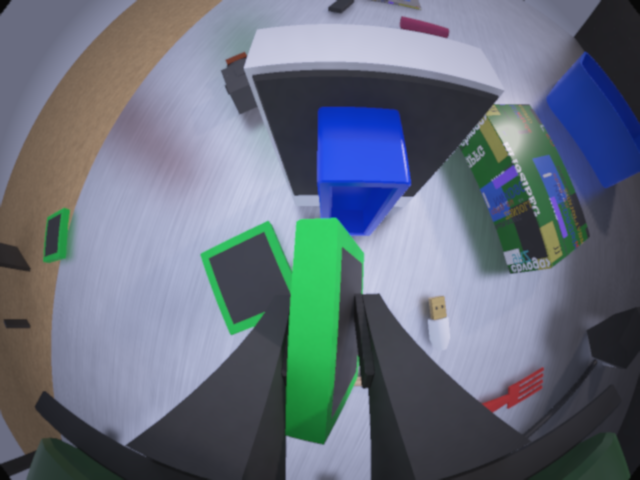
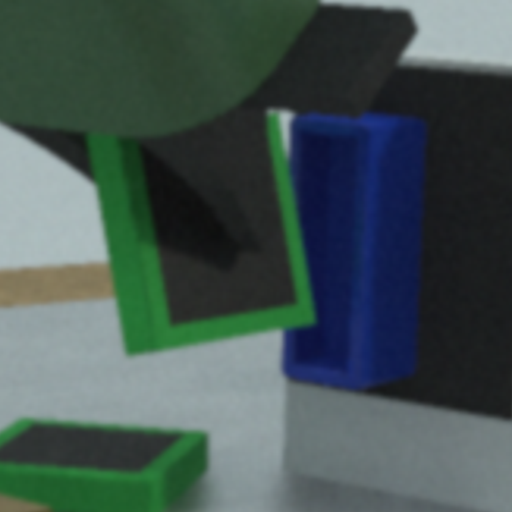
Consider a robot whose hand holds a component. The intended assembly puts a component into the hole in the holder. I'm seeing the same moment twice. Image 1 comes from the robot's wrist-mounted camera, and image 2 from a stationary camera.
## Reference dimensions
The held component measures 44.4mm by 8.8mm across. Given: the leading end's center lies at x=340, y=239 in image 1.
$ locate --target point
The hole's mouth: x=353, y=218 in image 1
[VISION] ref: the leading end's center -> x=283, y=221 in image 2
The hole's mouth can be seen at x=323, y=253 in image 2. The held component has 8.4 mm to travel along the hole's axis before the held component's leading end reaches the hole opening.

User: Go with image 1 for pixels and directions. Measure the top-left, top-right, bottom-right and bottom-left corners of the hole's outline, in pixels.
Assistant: x=332, y=187, x=395, y=188, x=363, y=234, x=329, y=234

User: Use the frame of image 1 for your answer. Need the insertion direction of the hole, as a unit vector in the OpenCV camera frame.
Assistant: [0.01, -0.98, 0.19]

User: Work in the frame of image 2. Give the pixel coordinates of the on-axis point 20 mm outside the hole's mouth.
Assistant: x=266, y=262

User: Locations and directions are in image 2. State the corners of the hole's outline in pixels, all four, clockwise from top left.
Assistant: x=300, y=132, x=355, y=138, x=347, y=373, x=292, y=363

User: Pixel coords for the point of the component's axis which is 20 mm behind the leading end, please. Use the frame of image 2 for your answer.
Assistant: x=219, y=229

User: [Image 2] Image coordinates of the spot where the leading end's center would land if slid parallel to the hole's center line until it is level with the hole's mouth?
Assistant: x=306, y=218

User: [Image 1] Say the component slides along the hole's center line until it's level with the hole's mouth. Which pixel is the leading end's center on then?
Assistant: x=339, y=211

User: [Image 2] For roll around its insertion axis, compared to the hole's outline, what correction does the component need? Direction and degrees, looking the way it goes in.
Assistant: Clockwise 15°

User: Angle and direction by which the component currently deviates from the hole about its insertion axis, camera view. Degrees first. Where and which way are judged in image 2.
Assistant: 15° counterclockwise

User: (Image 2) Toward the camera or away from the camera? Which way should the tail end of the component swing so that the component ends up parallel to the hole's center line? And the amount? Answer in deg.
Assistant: Toward, 3°

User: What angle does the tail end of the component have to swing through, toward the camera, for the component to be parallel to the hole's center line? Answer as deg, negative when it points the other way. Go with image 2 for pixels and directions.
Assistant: 3

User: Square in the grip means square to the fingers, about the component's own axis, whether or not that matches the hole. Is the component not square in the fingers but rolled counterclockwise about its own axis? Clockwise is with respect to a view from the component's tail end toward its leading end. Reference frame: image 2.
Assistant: Yes

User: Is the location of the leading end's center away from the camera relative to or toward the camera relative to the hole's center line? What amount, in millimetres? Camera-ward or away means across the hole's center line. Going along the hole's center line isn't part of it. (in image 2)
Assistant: Away, 3 mm

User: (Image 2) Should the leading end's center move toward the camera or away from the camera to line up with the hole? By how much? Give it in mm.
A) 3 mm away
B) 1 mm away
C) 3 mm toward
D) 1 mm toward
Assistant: C
